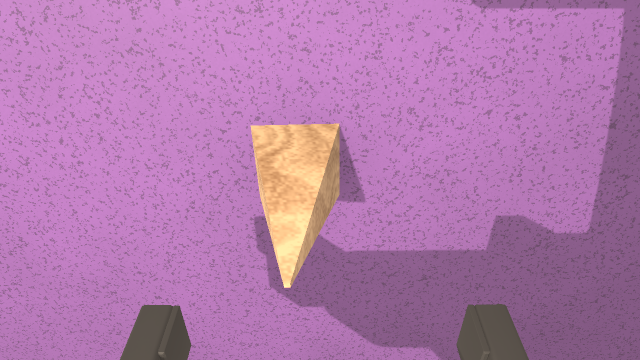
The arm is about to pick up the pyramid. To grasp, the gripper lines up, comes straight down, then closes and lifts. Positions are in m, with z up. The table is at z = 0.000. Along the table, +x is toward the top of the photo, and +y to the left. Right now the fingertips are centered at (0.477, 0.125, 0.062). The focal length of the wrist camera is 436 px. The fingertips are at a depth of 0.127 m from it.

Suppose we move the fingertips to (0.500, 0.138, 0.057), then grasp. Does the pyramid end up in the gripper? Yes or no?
Yes

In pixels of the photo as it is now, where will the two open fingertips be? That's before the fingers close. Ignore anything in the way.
(127, 259) and (422, 258)

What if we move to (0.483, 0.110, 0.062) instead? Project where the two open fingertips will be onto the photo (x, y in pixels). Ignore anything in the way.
(234, 312) and (517, 312)

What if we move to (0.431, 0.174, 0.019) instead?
(117, 308) and (302, 308)
